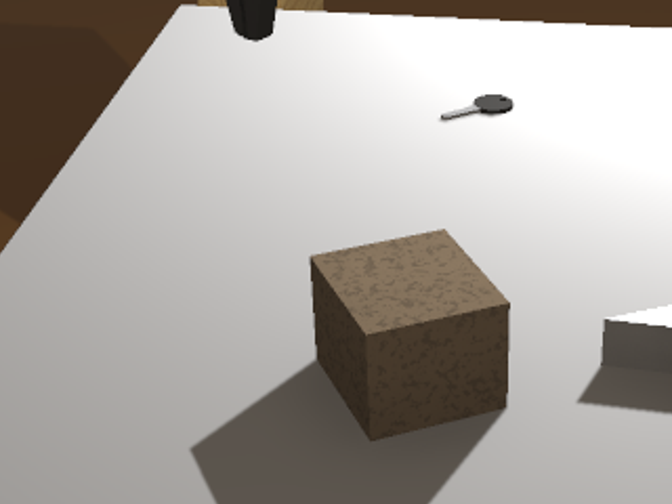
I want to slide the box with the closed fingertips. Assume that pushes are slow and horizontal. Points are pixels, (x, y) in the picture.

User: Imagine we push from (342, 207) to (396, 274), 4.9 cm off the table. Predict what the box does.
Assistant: It slides along with almost no turn.
